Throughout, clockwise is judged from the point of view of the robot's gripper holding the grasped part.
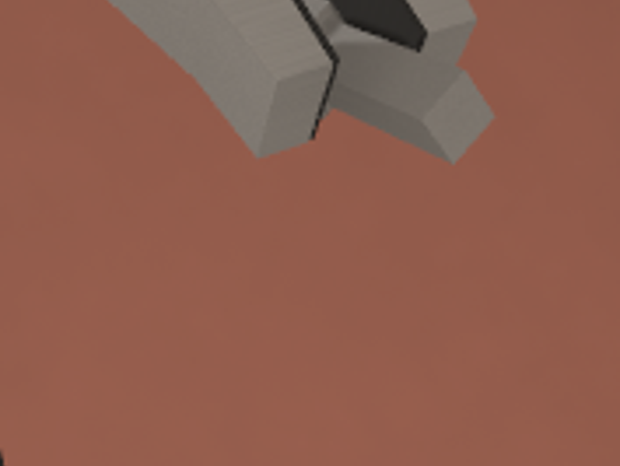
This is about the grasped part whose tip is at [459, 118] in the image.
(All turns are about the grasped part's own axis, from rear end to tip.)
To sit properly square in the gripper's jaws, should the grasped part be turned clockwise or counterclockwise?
Counterclockwise
